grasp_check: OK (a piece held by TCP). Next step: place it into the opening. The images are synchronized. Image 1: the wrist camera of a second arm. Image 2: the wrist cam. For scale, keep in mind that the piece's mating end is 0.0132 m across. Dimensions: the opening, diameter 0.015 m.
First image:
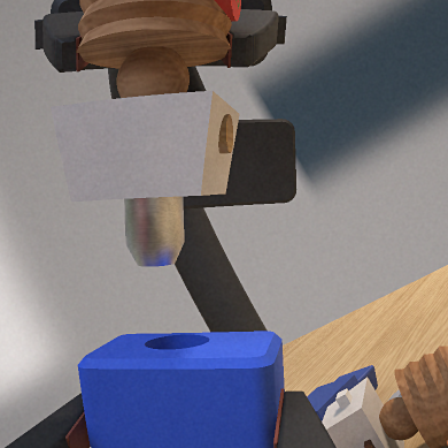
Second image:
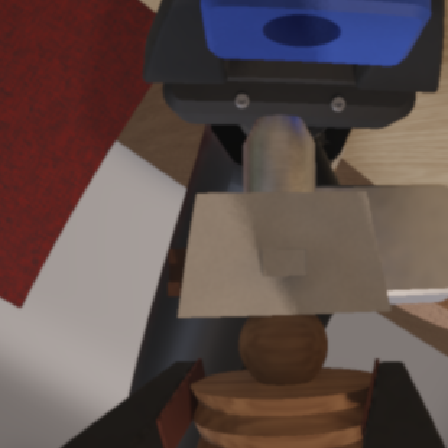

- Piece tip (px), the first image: (156, 263)
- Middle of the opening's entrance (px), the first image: (177, 341)
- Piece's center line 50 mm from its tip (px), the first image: (154, 40)
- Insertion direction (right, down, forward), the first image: [0.03, 0.99, 0.14]
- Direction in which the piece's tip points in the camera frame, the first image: [0.00, 0.98, 0.21]
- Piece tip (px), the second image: (279, 120)
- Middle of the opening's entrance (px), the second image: (301, 31)
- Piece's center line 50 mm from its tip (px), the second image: (286, 395)
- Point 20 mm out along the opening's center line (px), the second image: (297, 131)
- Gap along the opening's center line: 17.8 mm
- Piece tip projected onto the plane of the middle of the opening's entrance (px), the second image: (283, 32)
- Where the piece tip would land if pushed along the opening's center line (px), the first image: (162, 342)

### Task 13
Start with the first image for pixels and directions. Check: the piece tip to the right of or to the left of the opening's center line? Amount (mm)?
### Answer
Left, 3.4 mm

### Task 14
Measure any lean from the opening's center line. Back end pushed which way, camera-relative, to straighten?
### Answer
Away from the camera.

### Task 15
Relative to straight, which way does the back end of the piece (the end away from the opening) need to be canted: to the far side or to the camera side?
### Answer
Far side

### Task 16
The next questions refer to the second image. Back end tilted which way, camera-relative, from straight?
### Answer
Away from the camera.

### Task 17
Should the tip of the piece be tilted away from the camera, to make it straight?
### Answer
Yes
